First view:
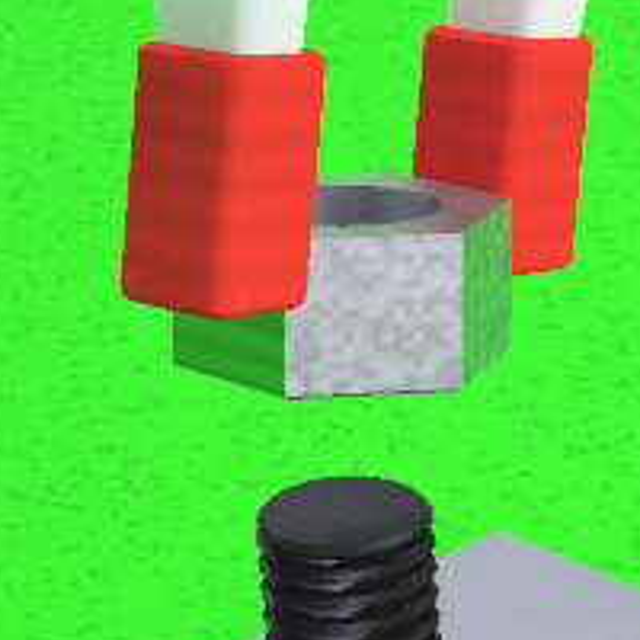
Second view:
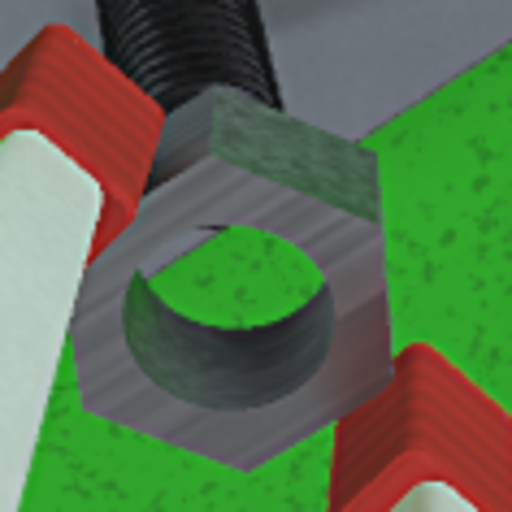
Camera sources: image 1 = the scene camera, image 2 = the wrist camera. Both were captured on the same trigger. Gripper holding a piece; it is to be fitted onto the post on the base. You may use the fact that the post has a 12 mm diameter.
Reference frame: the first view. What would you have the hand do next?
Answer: Swing the piece's back end 4° left and 8° towards the camera, pivoting on its leading end. Move the piece 0.7 mm left and 0.7 mm away from the camera. Then guide it straight on.
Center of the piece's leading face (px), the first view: (342, 358)
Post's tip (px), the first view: (343, 509)
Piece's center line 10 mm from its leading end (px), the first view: (341, 208)
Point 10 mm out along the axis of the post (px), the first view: (332, 370)
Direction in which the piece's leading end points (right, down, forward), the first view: [0.03, 0.98, 0.20]
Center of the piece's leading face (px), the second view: (234, 240)
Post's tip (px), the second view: (205, 160)
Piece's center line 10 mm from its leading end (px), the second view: (229, 317)
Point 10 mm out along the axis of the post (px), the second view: (220, 240)
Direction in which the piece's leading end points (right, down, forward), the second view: [-0.05, -0.46, 0.88]
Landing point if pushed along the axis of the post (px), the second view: (216, 152)
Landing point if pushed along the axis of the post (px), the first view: (353, 513)
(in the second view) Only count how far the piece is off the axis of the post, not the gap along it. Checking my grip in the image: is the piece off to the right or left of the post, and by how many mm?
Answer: Right, 0.8 mm
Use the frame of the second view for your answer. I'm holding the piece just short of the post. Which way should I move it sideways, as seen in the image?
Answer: Left.
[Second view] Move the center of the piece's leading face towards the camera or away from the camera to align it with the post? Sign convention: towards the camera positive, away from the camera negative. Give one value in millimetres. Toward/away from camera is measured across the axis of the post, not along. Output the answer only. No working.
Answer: -0.5
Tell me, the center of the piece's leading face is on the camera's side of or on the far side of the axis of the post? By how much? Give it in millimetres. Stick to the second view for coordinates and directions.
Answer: Camera's side, 0.5 mm
